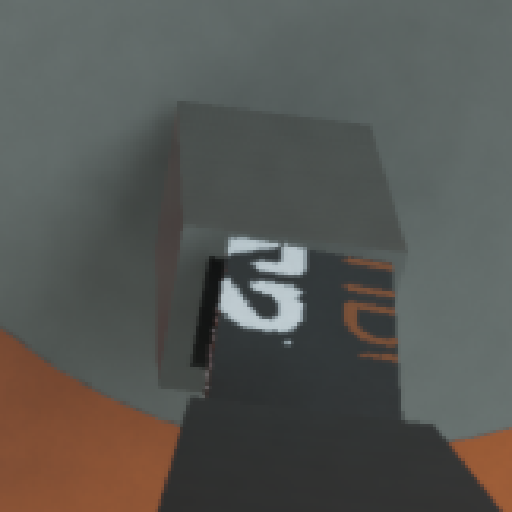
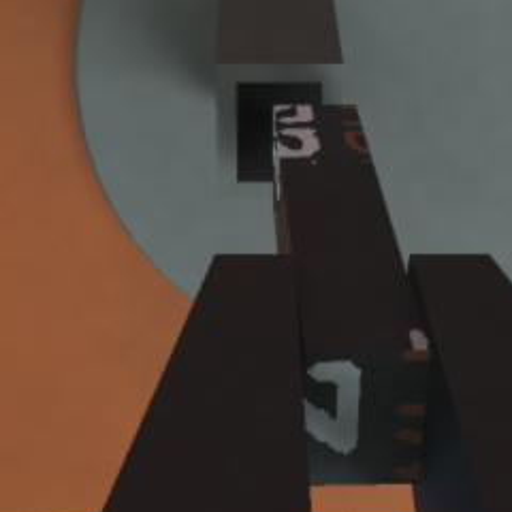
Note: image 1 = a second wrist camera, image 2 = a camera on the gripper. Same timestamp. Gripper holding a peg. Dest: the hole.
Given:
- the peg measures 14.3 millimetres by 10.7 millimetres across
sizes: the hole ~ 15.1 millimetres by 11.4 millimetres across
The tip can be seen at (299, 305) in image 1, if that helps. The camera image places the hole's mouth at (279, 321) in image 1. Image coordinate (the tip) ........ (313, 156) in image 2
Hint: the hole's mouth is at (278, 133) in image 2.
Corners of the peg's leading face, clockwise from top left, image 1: (229, 236), (392, 263), (367, 371), (210, 345)
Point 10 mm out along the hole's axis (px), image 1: (287, 375)
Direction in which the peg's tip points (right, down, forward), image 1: [0.10, -0.53, 0.84]
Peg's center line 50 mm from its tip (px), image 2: (352, 358)
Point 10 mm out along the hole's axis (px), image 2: (279, 169)
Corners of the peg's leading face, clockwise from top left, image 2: (273, 105), (355, 104), (351, 204), (272, 205)
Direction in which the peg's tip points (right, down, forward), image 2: [-0.03, -0.48, 0.88]
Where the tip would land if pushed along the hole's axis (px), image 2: (311, 137)
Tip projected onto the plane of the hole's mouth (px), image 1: (295, 278)
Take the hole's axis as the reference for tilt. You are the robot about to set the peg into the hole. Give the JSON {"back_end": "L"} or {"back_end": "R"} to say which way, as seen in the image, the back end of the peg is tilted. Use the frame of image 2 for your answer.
{"back_end": "R"}
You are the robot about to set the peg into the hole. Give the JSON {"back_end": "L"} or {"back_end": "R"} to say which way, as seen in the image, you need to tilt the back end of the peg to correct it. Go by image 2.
{"back_end": "L"}
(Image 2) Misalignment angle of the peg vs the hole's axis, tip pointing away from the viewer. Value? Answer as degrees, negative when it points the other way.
6
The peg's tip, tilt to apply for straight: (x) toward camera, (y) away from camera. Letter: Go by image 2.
x
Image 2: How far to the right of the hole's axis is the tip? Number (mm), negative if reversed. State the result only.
4.5
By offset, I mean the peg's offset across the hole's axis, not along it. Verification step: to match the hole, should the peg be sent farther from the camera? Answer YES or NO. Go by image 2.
NO
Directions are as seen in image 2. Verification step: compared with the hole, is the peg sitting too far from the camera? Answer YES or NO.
YES
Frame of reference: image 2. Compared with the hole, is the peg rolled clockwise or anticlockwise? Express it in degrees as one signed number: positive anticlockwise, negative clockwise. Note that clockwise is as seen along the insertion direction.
0
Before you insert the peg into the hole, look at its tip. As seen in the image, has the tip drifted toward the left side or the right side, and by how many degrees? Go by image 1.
The right side, 5 degrees
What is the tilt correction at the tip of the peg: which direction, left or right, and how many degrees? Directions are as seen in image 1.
Left, 5°
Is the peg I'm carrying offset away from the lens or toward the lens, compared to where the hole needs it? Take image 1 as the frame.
It's offset toward the lens.
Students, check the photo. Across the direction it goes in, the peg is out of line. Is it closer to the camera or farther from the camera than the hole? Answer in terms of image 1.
Closer
